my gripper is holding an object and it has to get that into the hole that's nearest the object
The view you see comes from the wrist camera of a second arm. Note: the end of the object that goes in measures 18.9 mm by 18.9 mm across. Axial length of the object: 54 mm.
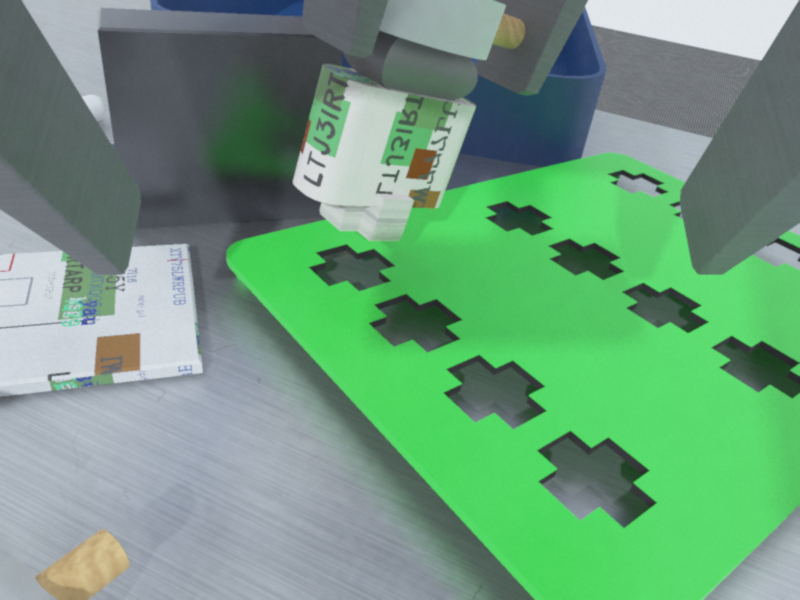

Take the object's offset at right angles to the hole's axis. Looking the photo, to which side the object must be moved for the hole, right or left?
Left
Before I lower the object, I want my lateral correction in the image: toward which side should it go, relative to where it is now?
The left.
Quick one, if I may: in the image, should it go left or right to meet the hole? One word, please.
left
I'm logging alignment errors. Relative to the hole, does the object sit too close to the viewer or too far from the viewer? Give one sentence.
It sits too close to the viewer.
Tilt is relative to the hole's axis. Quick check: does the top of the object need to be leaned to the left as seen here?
Yes.
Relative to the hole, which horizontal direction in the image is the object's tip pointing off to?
Left
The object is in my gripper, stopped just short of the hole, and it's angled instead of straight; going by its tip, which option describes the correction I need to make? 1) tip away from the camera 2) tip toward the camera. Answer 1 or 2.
1
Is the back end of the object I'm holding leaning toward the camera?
No.
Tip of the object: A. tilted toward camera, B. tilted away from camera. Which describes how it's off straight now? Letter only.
A
